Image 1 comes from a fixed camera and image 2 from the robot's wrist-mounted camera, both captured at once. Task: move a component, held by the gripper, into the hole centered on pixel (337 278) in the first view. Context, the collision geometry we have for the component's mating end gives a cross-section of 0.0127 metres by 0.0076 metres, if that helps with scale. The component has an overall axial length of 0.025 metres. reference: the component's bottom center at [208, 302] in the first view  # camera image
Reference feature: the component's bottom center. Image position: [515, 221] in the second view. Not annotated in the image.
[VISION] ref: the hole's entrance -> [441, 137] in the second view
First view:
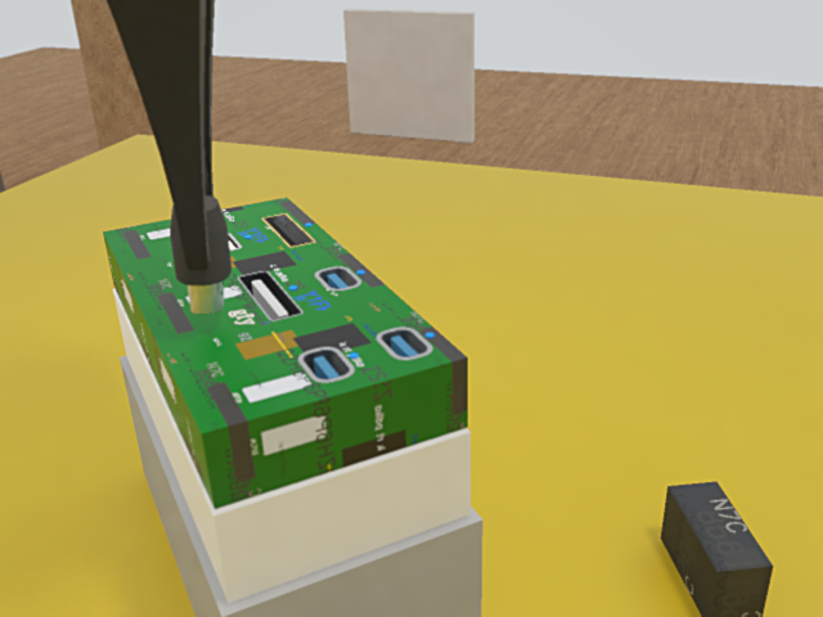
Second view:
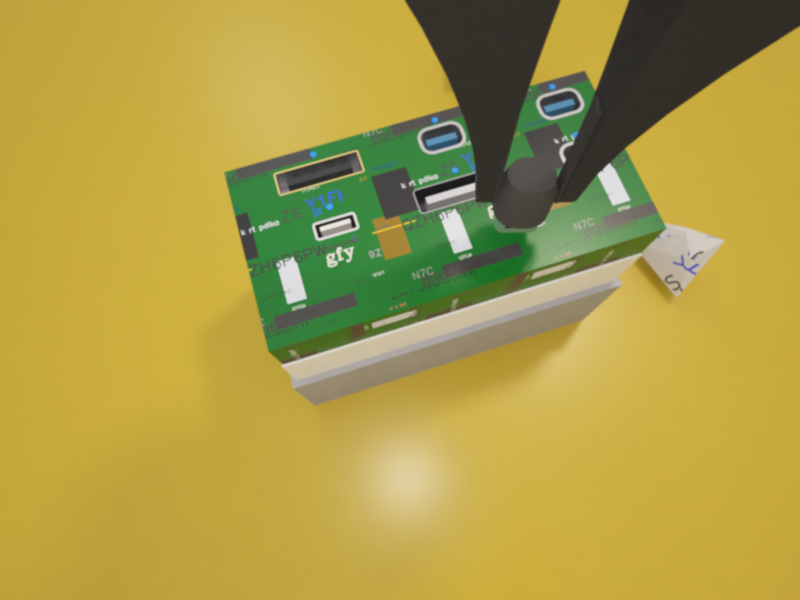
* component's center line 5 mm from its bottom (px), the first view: [205, 284]
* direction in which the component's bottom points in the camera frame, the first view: [0.01, 0.90, 0.44]
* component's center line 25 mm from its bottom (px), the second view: [532, 175]
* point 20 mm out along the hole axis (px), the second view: [445, 97]
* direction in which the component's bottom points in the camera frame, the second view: [0.03, 0.33, 0.94]
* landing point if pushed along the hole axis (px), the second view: [511, 230]
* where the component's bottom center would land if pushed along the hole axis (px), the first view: [211, 325]
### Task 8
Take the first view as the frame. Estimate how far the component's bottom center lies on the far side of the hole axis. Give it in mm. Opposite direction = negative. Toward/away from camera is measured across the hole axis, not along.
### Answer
-19.3
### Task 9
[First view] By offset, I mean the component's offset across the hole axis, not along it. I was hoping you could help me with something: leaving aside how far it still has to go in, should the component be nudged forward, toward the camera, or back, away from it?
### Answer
back
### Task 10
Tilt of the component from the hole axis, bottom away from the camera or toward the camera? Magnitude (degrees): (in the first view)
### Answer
toward, 1 degree
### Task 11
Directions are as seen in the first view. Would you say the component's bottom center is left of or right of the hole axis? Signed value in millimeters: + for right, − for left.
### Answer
-33.4
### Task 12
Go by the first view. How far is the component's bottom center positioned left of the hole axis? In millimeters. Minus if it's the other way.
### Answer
33.4
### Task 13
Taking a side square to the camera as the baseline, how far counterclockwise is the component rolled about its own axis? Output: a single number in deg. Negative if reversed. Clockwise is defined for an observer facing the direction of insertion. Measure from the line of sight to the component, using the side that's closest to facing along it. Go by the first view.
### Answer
-7
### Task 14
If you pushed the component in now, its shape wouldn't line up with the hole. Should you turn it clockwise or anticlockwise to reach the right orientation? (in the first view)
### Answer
Turn it anticlockwise.
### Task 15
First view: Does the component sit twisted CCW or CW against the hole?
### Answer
It sits twisted 18° CW.
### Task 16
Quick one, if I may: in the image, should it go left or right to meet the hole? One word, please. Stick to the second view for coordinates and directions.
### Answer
left
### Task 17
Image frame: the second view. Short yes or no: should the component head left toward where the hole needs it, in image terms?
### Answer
Yes
